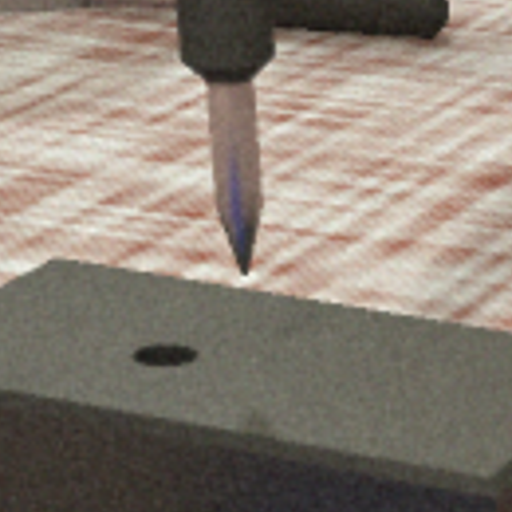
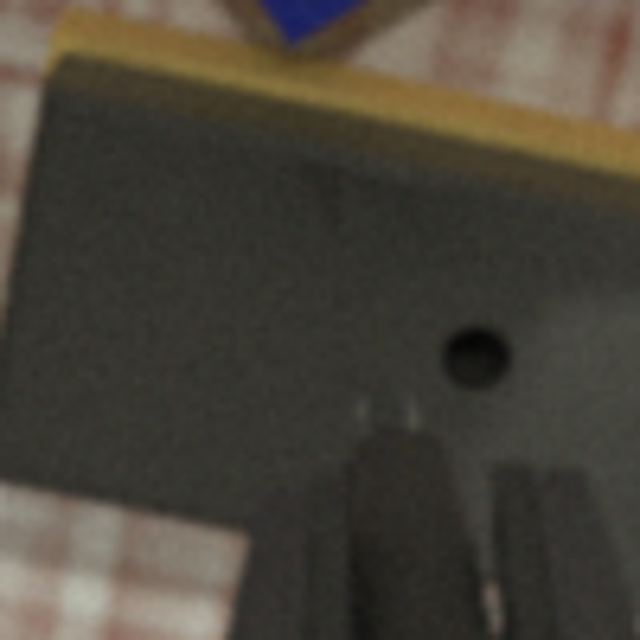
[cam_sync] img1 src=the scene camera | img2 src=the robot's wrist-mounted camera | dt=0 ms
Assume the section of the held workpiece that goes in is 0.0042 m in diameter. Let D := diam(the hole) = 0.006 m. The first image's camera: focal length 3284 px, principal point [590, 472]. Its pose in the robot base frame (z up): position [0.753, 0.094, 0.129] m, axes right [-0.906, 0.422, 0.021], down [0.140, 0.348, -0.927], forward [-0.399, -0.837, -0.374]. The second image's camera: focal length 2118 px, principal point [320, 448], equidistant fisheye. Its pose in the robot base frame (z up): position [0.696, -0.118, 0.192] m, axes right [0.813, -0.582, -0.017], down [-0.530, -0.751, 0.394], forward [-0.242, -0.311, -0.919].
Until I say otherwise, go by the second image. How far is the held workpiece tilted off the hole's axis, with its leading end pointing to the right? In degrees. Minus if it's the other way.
-3
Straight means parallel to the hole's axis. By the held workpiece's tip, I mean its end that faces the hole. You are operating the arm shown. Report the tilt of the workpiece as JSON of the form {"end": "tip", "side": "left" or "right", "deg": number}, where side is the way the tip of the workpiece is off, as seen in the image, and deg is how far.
{"end": "tip", "side": "left", "deg": 3}
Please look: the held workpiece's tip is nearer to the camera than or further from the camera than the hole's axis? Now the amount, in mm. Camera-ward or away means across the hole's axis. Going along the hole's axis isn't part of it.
Nearer, 2.2 mm
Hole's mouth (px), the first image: [165, 355]
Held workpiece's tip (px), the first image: [245, 274]
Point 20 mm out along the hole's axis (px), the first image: [158, 142]
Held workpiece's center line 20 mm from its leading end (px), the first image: [227, 54]
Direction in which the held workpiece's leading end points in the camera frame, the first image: [0.04, 0.93, 0.37]
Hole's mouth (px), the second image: [476, 358]
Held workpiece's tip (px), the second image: [381, 380]
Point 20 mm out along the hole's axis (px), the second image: [490, 452]
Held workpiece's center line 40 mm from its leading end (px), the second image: [423, 610]
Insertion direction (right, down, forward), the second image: [0.02, -0.39, 0.92]
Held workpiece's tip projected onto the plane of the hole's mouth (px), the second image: [380, 341]
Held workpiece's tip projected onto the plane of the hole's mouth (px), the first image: [246, 368]
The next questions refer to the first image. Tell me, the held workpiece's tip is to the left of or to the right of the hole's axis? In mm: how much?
Right, 7.3 mm
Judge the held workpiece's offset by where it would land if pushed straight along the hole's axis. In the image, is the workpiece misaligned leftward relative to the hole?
No
